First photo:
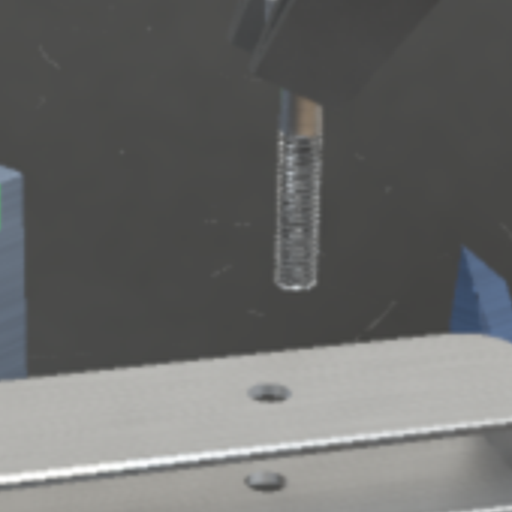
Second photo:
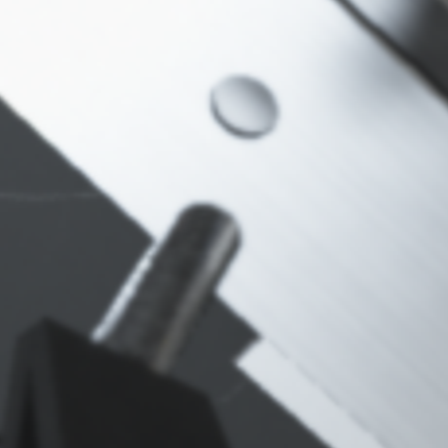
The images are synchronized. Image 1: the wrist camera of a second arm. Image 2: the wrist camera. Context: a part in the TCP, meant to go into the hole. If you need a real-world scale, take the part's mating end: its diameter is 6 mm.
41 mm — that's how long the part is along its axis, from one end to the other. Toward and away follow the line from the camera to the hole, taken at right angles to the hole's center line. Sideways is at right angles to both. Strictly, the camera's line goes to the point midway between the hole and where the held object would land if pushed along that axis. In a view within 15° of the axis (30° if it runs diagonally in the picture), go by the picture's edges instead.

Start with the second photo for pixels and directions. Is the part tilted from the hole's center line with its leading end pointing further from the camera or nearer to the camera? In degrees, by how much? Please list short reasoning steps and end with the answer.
If it were straight, the part would be seen about 35° from end-on
It's seen about 33° from end-on
Its rear end leans 35 - 33 = 2° nearer to the camera, so its leading end points further from the camera
Answer: Further, 2°
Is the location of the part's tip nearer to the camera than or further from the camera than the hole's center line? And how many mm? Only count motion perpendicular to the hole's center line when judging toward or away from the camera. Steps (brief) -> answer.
The second photo: leading end at (208,231), hole at (243,107)
The first photo: leading end at (295,282), hole at (269,393)
Let g be the gap along the axis, d the offset away from the second photo's camera, and s the offset to the right in the second photo
s ≈ 3.2 mm
In the second photo it looks 9.6 mm out along the axis: 0.53 g + 0.85 d - 0.01 s = 9.6
In the first photo it looks 15.5 mm out along the axis: 0.9 g - 0.37 d + 0.22 s = 15.5
Solving: g = 16.8 mm, d = 0.9 mm
Answer: Further, 0.9 mm
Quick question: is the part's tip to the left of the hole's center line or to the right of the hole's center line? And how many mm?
Right, 3.2 mm
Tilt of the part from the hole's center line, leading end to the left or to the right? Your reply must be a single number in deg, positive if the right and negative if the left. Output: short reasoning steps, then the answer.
Leading end at (208,231)
10 mm back along its center line: (169,294)
If it were straight, that would be at (166,296)
The difference has a component of 1.3 px to the right
At about 13.48 px/mm, that's 1.3 / 13.48 = 0.1 mm
Its rear end leans asin(0.1 / 10) = 1° that way, so its leading end points to the left
Answer: -1
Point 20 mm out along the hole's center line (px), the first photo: (273,263)
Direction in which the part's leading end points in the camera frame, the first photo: [-0.02, 0.89, 0.46]
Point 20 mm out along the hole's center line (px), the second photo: (166,220)
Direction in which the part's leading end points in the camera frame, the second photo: [0.33, -0.44, 0.84]
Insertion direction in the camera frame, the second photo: [0.35, -0.45, 0.82]
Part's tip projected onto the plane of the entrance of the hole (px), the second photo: (270,135)
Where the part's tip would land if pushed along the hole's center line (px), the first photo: (291,391)
